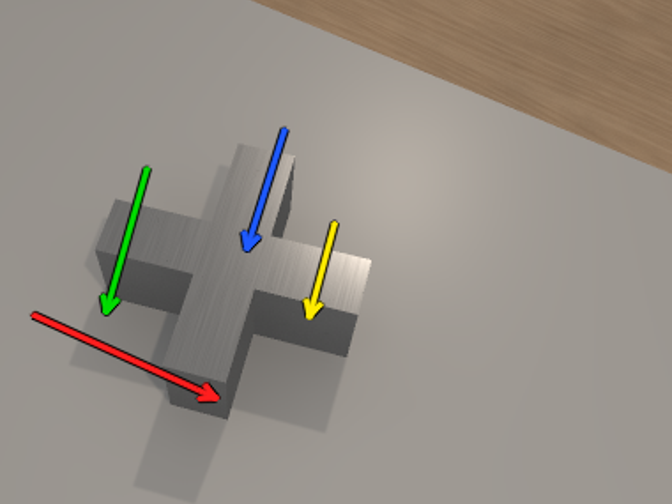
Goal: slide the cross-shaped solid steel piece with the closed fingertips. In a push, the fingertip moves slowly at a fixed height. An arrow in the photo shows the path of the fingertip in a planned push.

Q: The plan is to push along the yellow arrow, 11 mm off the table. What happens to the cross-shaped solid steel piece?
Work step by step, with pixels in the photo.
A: The push goes from [334, 223] to [309, 316].
In the photo, it goes mostly down.
The center of mass is at [233, 279]. Projected to the push's height, it's at [233, 287].
The push's line passes right of the center of mass.
Pushing down, right of the center of mass, turns it clockwise.
Answer: It slides, and turns clockwise by about 30° (seen from above).
